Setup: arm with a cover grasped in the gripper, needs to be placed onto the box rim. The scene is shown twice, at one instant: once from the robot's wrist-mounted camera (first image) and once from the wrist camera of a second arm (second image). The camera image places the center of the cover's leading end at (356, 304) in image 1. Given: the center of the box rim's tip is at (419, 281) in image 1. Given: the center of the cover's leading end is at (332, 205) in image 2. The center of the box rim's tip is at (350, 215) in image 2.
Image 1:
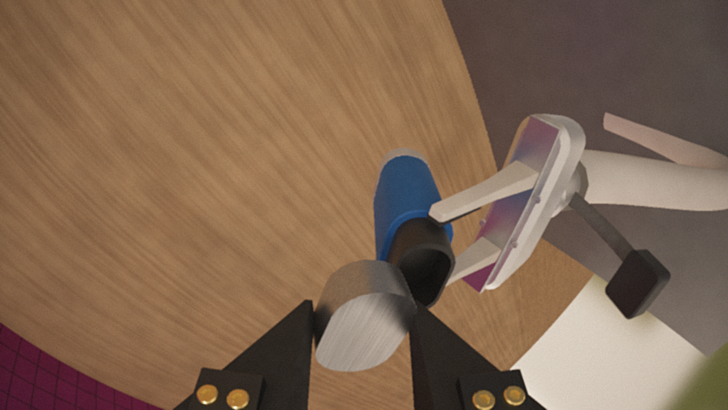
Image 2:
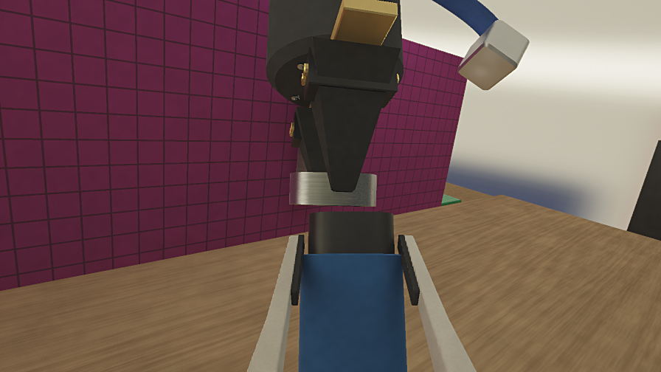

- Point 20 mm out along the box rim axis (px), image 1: (426, 321)
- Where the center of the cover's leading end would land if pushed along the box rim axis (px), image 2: (332, 222)

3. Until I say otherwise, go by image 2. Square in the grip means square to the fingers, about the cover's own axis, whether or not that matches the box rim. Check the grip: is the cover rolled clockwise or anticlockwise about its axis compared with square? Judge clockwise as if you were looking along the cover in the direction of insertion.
Clockwise

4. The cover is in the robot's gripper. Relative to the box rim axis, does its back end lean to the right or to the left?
Right

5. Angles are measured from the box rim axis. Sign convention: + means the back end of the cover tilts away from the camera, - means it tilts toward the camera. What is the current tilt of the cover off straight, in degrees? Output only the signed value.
-11
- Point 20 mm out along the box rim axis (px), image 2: (350, 171)

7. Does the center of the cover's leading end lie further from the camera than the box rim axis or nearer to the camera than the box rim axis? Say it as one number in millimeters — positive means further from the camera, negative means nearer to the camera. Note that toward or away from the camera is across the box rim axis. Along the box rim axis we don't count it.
22.8

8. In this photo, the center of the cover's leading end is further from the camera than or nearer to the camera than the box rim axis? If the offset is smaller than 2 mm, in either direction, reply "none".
Further
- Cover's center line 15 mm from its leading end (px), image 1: (364, 336)
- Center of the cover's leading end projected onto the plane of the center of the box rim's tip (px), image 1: (357, 288)

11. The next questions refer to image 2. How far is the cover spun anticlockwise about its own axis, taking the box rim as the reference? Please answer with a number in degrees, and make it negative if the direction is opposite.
-9

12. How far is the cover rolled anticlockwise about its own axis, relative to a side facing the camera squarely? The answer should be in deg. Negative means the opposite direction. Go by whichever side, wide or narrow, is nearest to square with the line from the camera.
-9
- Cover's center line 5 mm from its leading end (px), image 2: (332, 195)
